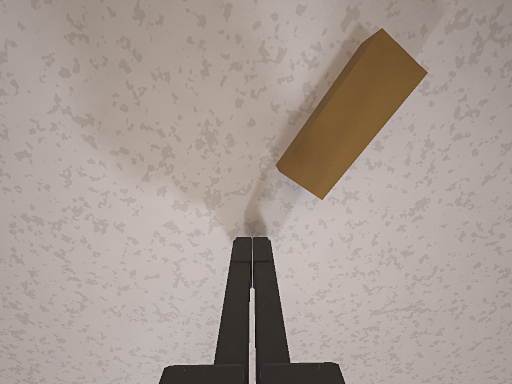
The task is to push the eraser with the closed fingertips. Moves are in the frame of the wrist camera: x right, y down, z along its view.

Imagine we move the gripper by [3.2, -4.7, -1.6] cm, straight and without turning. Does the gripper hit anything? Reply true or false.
true

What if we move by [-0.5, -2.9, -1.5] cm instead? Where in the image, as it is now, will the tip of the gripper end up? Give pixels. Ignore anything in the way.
[239, 196]
